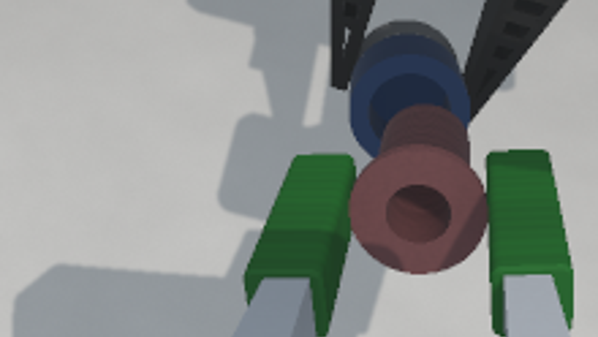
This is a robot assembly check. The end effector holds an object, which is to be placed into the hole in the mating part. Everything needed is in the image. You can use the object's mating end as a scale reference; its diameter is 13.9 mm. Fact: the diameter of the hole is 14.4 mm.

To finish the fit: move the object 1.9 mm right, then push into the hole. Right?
No. That move goes the wrong way. Swing the object's rear end 5.7° right, pivoting on its tip. Shift the object 1.9 mm left. Then push it straight in.
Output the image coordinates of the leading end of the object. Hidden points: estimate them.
[425, 145]
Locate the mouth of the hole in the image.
[409, 113]
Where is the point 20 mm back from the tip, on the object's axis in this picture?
[419, 201]
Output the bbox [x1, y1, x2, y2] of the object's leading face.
[382, 104, 469, 185]
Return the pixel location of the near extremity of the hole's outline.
[404, 73]
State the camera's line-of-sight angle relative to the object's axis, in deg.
22.7°
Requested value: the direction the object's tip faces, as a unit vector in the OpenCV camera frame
[-0.01, -0.26, 0.96]
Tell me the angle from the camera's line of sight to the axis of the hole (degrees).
20.1°
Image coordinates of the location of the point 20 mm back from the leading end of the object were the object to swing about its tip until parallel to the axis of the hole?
[434, 199]
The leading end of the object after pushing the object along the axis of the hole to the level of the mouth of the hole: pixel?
[420, 112]
